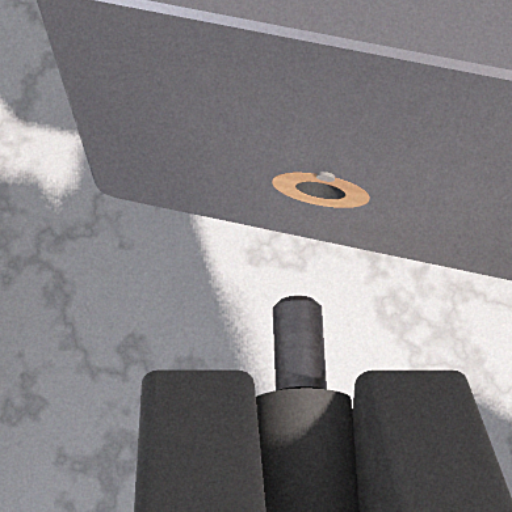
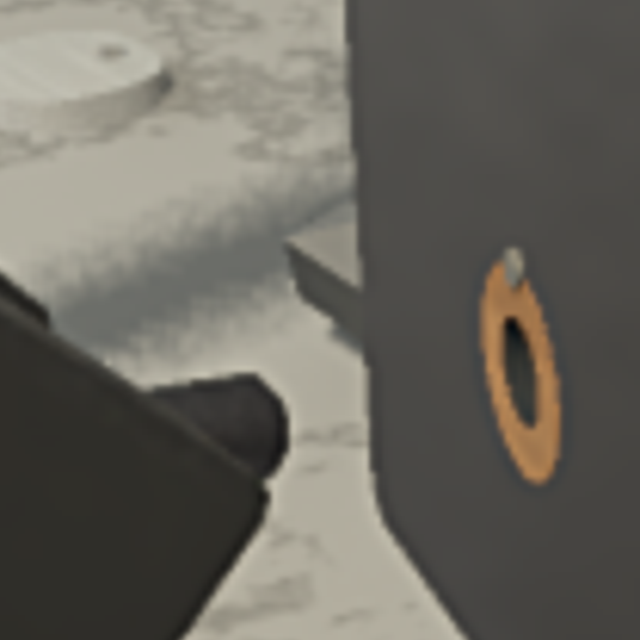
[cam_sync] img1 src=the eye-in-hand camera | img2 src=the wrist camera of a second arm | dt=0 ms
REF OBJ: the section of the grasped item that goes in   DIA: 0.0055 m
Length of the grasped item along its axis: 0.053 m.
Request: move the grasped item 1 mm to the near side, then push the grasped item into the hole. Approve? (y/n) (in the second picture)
No. Tilt the grasped item's back end 14 deg to the far side, pivoting on its tip. Then make that move, and push it straight in.

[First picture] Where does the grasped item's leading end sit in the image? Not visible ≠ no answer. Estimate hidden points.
[296, 300]

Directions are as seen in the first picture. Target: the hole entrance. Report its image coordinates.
[320, 190]

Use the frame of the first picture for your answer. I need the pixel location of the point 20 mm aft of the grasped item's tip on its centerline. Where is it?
[306, 488]

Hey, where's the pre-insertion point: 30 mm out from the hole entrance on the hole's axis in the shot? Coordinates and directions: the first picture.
[271, 455]

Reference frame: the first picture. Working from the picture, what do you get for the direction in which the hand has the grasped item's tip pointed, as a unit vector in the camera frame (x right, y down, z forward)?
[0.00, -0.89, 0.45]

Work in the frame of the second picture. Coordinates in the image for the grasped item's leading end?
[271, 424]

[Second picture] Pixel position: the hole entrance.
[520, 372]

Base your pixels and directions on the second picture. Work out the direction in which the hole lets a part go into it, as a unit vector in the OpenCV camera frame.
[0.92, -0.19, 0.34]

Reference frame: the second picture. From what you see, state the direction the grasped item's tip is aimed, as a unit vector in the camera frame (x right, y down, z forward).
[0.81, -0.17, 0.56]

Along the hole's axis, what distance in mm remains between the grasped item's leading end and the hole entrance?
13 mm

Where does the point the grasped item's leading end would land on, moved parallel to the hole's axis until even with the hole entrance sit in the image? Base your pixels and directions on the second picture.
[518, 378]

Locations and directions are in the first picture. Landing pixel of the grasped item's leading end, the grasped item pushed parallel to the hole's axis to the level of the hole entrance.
[317, 191]

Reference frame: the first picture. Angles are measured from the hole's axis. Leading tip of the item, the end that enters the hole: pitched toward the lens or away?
Away
